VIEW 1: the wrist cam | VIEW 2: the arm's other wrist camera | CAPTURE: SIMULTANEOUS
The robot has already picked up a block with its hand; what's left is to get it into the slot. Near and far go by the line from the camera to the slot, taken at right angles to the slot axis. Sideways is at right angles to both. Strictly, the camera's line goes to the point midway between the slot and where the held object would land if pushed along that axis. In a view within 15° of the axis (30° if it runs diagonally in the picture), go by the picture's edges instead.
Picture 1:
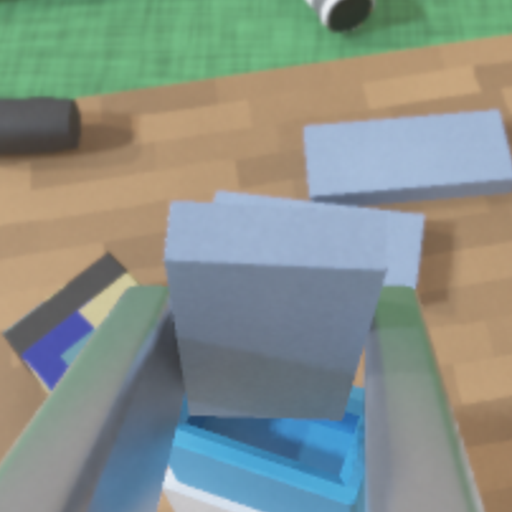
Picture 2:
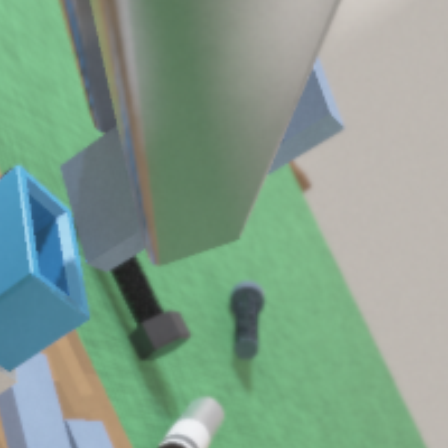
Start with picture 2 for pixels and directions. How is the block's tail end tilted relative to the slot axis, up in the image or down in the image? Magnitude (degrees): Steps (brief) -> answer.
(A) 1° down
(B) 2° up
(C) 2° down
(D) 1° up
Tip at (83, 219)
30 mm back along its center line: (225, 125)
If it were straight, that would be at (225, 115)
The difference has a component of 8.3 px down in the image
At about 6.5 px/mm, that's 8.3 / 6.5 = 1.3 mm
Its tail end leans asin(1.3 / 30) = 2° that way, so its tip points up in the image
Final answer: C
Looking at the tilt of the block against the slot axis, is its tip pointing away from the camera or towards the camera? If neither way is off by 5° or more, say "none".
away
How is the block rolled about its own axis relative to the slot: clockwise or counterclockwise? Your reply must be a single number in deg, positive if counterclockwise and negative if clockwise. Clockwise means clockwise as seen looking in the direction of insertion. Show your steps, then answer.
Across its tip, its midline runs from (69, 171) to (96, 268)
Matched to the slot, that would run from (81, 180) to (85, 261)
So it's rolled about 19° counterclockwise
Final answer: +19
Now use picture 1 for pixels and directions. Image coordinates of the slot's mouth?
(272, 415)
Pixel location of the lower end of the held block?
(267, 395)
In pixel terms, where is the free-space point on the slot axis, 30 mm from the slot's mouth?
(252, 316)
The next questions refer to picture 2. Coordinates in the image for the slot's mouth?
(54, 240)
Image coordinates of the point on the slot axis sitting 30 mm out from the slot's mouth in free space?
(191, 140)
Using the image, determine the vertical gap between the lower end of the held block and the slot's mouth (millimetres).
6.7 mm
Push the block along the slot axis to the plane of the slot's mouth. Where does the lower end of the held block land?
(54, 240)
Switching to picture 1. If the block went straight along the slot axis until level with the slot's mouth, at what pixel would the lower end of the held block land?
(271, 414)
